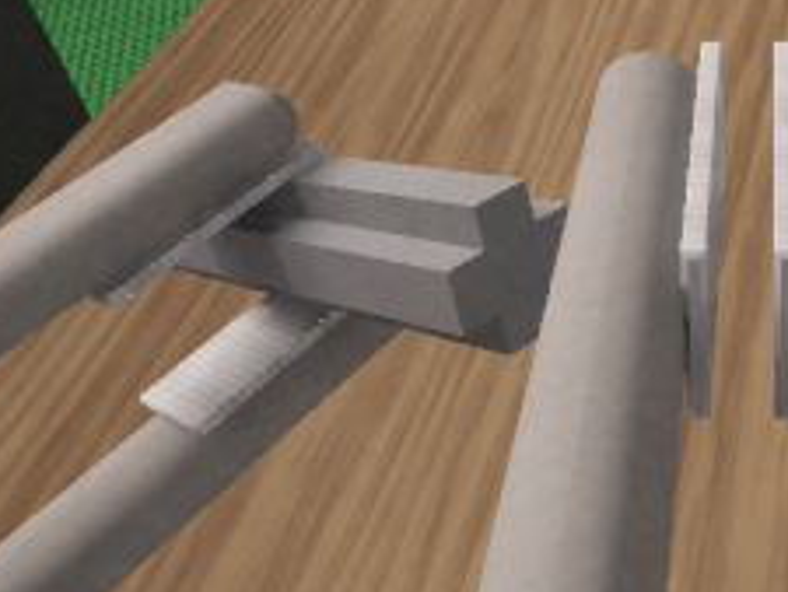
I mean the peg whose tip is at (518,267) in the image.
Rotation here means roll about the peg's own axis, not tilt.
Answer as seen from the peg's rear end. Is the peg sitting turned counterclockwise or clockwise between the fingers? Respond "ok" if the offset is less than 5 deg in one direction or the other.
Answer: Counterclockwise

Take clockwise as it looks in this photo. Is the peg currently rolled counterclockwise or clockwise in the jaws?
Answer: Clockwise

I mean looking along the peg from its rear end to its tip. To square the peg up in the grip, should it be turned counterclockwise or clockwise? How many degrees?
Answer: 14 deg clockwise

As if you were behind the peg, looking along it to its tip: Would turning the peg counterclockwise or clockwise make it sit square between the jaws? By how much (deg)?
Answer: 14 deg clockwise
